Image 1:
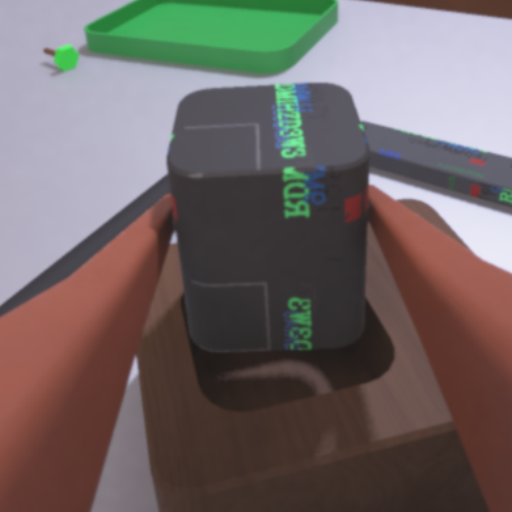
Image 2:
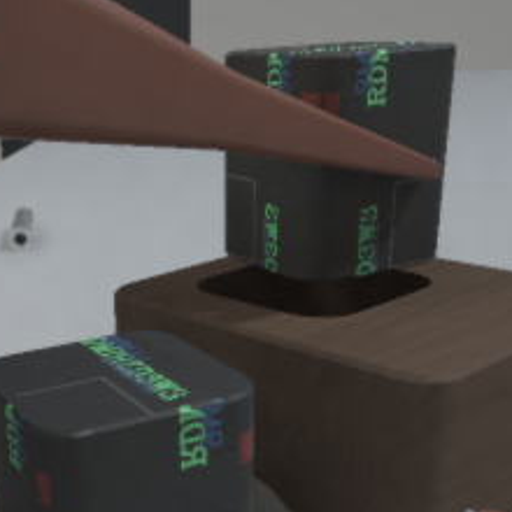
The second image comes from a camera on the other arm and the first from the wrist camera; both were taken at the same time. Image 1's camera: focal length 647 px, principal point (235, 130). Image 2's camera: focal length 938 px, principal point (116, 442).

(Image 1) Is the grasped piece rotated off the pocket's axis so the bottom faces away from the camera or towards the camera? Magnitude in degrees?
0.0 deg

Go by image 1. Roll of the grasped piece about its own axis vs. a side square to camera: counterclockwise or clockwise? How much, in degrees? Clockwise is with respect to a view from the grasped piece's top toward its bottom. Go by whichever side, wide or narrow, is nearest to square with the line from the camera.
0.0 deg

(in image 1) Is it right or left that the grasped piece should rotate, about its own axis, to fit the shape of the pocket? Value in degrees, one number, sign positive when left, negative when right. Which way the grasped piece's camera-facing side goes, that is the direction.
-14.0

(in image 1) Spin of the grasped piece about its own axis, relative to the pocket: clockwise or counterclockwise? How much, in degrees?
clockwise, 14.0 deg

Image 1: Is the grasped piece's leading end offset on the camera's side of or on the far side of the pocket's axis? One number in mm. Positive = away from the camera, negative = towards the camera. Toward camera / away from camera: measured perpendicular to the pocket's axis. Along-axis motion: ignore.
+5.3

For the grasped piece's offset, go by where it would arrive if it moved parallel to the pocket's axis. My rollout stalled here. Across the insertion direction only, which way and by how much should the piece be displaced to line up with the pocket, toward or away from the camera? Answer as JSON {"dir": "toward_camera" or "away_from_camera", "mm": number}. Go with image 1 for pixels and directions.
{"dir": "toward_camera", "mm": 5.3}

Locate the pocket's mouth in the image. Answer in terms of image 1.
(281, 321)

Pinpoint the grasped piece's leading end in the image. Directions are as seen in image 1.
(274, 289)

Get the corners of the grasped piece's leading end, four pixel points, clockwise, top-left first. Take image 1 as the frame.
(201, 244), (342, 238), (365, 346), (190, 353)

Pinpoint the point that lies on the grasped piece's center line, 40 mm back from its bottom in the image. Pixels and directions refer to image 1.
(267, 154)

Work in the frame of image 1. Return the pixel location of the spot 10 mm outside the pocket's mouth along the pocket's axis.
(279, 291)

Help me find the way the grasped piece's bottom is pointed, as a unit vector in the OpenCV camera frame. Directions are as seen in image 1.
[0.07, 0.88, 0.47]

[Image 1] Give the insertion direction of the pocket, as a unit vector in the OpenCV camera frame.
[0.07, 0.88, 0.47]

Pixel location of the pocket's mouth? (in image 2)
(312, 282)

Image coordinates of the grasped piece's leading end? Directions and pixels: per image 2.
(327, 255)

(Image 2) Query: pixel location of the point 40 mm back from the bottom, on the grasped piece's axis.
(335, 86)

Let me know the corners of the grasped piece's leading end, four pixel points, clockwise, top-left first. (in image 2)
(216, 251), (340, 230), (446, 259), (310, 285)

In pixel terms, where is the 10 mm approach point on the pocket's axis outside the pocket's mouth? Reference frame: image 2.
(313, 243)

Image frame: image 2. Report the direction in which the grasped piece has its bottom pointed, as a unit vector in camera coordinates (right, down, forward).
[0.05, 0.91, 0.42]

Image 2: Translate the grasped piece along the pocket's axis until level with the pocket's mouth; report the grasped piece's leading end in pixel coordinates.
(326, 278)

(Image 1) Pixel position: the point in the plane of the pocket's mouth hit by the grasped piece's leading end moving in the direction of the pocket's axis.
(275, 307)

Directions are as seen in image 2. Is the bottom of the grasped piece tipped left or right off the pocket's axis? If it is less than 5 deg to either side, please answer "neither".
neither
